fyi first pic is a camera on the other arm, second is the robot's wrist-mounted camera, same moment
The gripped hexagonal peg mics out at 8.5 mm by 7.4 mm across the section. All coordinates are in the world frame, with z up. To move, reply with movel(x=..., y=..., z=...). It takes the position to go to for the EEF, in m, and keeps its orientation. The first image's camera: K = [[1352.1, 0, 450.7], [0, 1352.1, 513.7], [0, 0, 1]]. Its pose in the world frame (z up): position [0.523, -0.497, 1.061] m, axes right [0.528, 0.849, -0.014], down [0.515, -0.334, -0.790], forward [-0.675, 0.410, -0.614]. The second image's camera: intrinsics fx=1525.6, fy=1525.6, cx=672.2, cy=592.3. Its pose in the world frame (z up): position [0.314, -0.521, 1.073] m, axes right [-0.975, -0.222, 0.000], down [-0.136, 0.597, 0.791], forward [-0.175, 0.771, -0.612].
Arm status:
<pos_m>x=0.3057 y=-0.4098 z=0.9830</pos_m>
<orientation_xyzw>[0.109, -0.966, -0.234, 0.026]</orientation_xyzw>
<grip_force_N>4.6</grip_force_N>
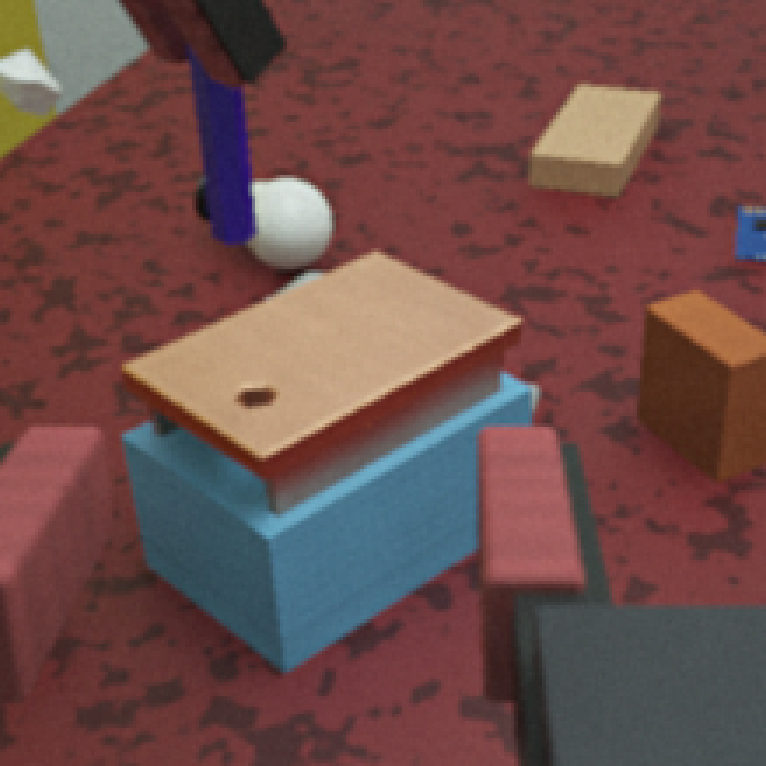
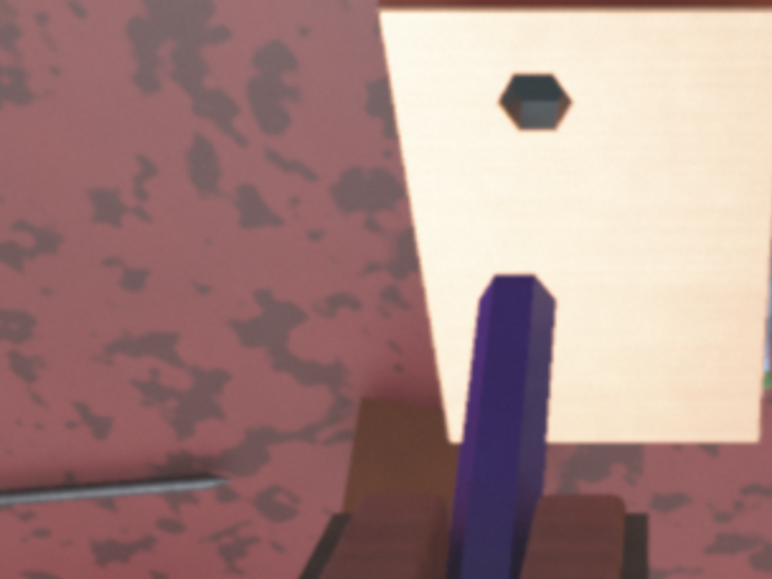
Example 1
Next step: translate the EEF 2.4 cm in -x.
movel(x=0.2817, y=-0.4098, z=0.9830)

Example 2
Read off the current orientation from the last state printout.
[0.109, -0.966, -0.234, 0.026]

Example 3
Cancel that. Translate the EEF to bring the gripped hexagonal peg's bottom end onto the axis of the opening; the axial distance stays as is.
movel(x=0.3057, y=-0.4096, z=0.9830)
